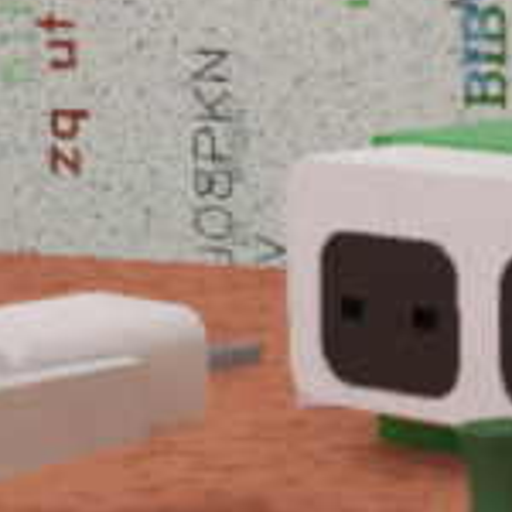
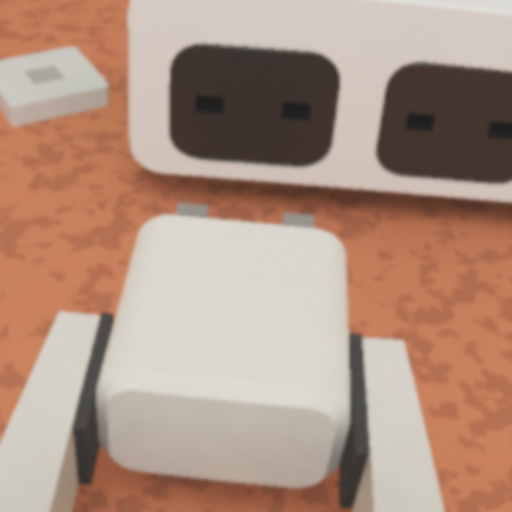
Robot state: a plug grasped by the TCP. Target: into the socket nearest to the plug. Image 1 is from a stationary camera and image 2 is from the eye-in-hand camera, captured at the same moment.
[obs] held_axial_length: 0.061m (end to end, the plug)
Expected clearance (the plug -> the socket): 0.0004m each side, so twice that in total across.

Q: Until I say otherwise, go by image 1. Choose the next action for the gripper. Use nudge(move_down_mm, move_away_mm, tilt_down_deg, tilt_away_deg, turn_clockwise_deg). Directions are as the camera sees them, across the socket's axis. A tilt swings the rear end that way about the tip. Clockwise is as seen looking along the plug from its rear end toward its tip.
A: nudge(-0.1, 0.1, 0, -1, 0)
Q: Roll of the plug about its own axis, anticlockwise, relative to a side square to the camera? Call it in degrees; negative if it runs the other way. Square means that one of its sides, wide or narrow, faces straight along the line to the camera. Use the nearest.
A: -13.1
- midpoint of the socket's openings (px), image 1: [388, 314]
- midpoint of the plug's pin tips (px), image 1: [218, 346]
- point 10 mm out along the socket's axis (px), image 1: [353, 320]
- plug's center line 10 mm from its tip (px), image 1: [178, 353]
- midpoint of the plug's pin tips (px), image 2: [245, 215]
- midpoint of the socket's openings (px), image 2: [252, 108]
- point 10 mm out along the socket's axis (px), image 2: [251, 127]
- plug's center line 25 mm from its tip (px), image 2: [236, 293]
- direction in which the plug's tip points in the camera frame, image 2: [0.14, -0.58, 0.80]
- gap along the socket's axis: 47 mm
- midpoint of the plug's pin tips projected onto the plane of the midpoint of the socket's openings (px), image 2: [253, 108]
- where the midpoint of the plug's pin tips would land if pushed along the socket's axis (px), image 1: [388, 314]
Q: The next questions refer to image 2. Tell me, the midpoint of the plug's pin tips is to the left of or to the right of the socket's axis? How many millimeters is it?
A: 0 mm
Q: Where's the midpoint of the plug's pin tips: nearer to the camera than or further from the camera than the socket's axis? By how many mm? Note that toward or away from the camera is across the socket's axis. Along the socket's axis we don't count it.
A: 0 mm
